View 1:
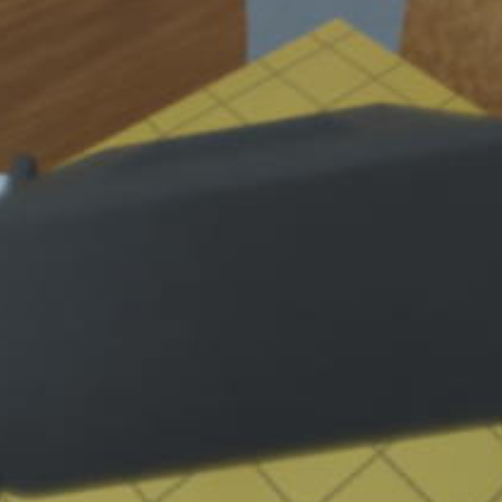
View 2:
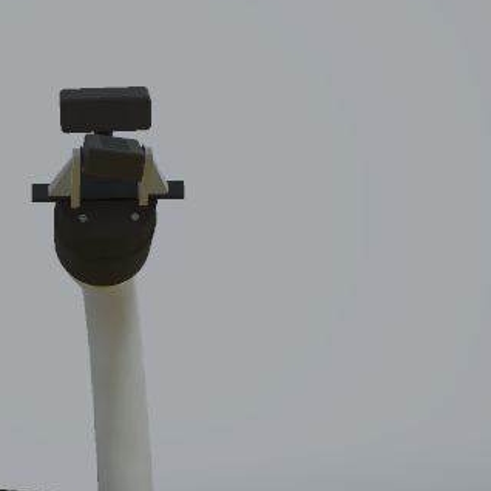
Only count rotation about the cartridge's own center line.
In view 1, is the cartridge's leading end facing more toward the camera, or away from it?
away
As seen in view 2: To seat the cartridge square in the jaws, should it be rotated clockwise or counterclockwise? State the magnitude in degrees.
counterclockwise, 8.5 degrees
